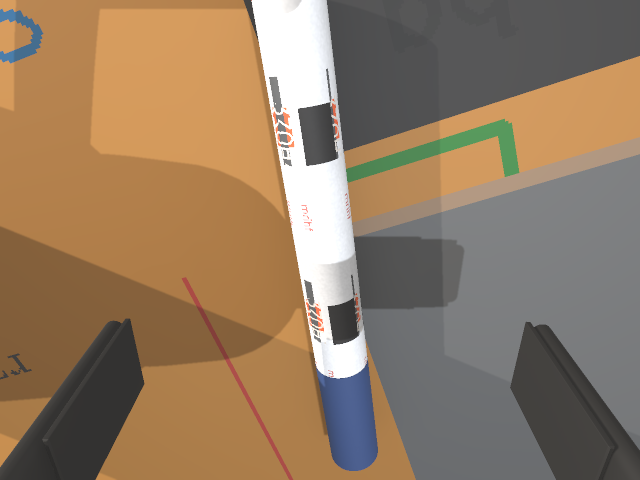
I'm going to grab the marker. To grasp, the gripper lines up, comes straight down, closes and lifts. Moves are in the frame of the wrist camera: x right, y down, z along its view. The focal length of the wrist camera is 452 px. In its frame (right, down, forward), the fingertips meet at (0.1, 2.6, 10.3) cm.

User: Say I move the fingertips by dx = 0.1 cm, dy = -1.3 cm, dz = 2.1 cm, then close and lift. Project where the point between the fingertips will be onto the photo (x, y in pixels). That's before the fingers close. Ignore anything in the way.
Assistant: (327, 285)

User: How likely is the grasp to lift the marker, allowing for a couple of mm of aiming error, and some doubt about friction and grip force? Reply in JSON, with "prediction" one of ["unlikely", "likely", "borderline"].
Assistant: {"prediction": "borderline"}

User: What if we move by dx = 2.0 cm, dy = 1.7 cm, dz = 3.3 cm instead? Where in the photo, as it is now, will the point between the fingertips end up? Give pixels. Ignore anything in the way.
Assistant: (392, 381)

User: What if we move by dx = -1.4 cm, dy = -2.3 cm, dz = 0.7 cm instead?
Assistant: (268, 253)

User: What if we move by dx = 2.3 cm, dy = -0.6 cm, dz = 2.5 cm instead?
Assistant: (407, 310)
